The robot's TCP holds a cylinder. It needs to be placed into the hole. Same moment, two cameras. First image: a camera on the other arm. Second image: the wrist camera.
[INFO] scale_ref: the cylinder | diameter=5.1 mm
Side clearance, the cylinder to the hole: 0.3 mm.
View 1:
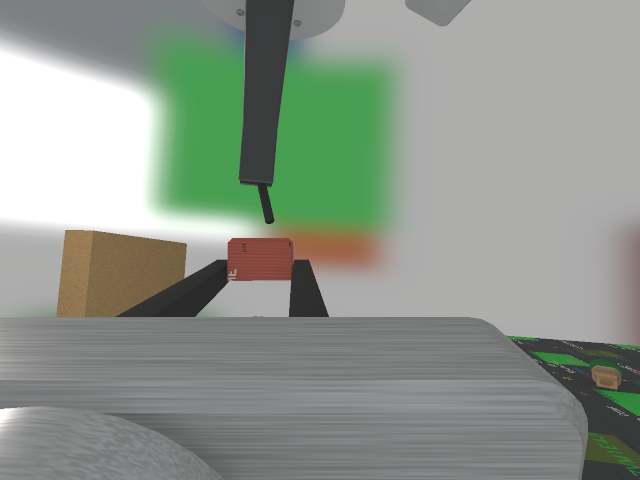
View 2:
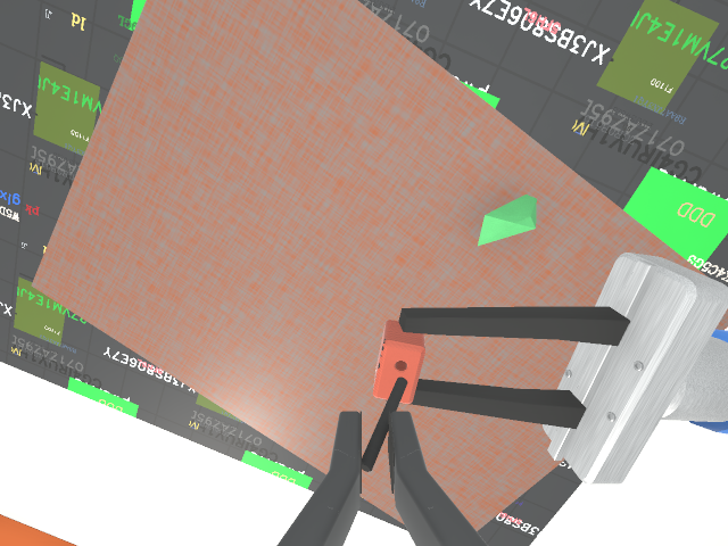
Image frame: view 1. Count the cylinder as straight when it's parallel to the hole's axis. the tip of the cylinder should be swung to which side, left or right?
left
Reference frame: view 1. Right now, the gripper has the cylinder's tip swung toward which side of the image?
Right
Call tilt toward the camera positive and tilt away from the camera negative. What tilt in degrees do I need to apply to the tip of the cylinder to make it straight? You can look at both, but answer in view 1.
-17°
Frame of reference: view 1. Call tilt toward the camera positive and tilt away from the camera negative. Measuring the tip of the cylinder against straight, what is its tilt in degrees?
+17°
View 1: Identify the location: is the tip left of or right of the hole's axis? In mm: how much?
left, 1.2 mm
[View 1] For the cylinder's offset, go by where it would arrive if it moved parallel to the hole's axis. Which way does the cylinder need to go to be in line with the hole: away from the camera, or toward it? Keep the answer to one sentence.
It needs to go away from the camera.
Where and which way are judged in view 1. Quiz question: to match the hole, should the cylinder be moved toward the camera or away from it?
Away from it
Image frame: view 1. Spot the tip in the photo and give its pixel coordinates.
[270, 222]
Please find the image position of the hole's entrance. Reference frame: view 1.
[272, 239]
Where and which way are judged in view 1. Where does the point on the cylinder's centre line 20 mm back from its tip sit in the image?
[263, 190]
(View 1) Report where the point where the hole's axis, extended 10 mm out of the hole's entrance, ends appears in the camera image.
[272, 220]
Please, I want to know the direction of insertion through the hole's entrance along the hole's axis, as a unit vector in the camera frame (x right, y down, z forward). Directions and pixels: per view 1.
[0.01, 1.00, -0.07]
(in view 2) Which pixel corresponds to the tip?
[402, 380]
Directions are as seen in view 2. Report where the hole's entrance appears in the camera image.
[401, 366]
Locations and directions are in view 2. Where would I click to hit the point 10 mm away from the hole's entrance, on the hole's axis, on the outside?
[401, 379]
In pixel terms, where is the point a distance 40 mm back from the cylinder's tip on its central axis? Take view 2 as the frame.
[369, 457]
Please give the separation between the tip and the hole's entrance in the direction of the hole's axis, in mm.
8.9 mm
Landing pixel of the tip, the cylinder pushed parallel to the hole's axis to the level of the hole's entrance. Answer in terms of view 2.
[402, 368]
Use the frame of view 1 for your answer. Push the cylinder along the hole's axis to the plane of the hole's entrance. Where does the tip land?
[270, 238]
